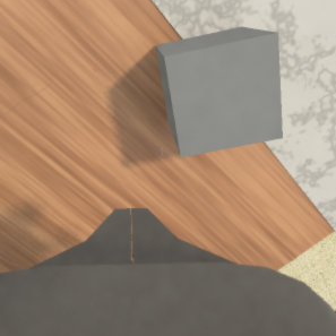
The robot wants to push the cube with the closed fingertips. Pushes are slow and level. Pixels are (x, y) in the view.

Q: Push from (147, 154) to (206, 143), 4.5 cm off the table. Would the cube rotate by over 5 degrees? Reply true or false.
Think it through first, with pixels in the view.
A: In the view, it goes mostly right.
The center of mass is at (213, 87). Projected to the push's height, it's at (221, 95).
The push's line passes below the center of mass.
Pushing right, below the center of mass, turns it counterclockwise.
Answer: true
